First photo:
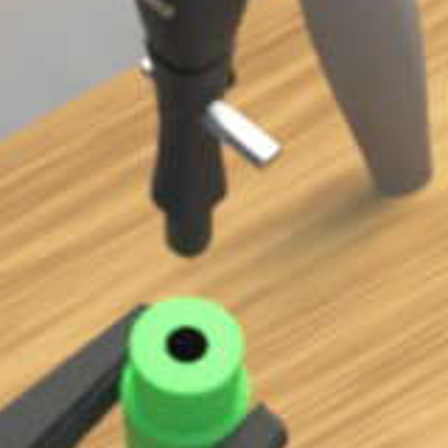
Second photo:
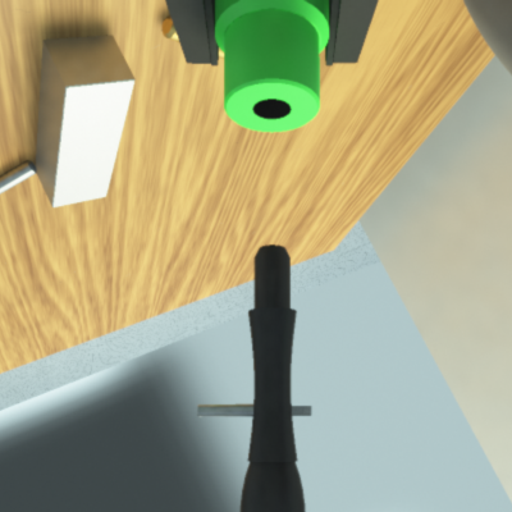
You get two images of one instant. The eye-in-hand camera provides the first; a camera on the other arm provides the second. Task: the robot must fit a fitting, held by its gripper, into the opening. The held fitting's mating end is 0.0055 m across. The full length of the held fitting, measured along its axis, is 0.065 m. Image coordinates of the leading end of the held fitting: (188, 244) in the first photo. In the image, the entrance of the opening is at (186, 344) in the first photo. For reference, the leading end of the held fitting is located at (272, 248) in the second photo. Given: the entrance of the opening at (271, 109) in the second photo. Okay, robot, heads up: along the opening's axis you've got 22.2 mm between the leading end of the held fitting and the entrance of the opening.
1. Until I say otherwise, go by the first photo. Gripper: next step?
It's lined up and straight, so guide it straight in.
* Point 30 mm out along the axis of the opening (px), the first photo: (189, 201)
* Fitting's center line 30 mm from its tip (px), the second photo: (272, 448)
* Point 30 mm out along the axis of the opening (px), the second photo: (272, 299)
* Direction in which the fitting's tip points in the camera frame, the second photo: [0.00, -1.00, 0.10]
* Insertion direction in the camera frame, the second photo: [0.00, -1.00, 0.10]
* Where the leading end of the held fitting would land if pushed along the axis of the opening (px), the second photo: (272, 109)
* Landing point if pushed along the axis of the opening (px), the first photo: (186, 344)
